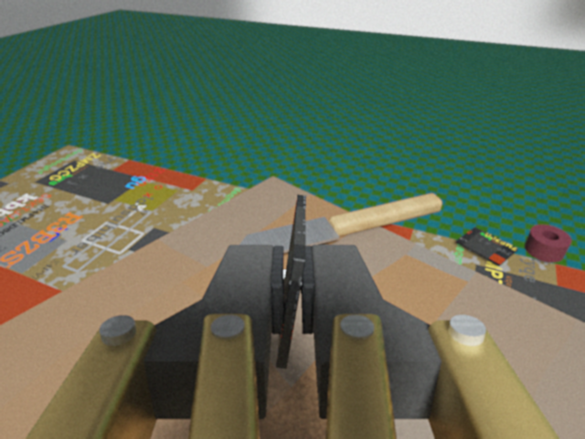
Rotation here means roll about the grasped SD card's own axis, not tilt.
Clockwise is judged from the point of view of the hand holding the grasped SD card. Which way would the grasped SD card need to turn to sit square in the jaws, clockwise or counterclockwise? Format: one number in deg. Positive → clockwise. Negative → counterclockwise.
-8
